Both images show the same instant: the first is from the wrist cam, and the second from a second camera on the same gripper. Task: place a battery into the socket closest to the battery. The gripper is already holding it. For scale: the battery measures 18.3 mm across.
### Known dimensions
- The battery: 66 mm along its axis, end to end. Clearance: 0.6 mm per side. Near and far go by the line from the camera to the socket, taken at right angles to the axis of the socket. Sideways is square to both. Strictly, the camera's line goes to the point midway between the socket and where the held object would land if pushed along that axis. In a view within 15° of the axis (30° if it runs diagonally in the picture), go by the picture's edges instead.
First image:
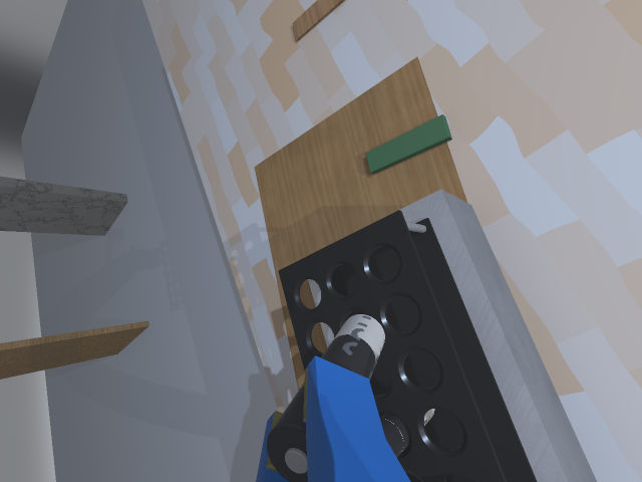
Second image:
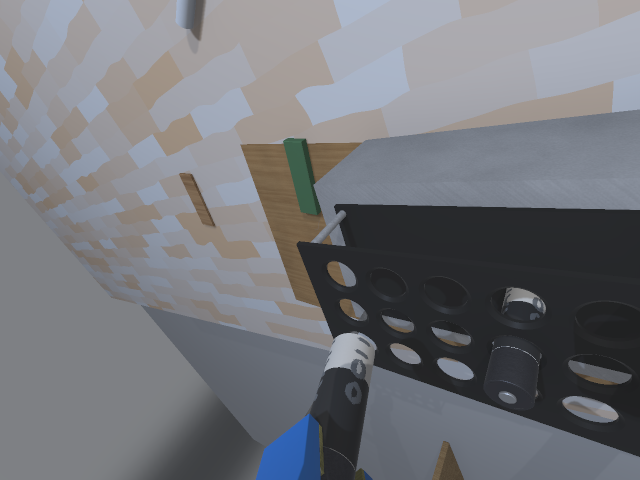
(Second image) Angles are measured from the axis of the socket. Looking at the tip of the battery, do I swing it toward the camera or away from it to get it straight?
Toward
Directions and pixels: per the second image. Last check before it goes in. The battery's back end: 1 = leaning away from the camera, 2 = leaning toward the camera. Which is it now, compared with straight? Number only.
2
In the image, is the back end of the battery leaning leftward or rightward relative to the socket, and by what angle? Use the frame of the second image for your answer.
Rightward, 12°
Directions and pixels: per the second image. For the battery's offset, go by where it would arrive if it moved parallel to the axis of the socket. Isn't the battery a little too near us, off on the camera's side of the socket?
Yes
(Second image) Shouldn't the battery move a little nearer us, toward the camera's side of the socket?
No
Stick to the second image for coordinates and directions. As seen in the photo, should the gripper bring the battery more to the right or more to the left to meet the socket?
It should bring it more to the left.
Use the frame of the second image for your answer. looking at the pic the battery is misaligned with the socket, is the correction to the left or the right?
to the left
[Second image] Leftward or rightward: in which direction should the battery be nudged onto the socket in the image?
Leftward
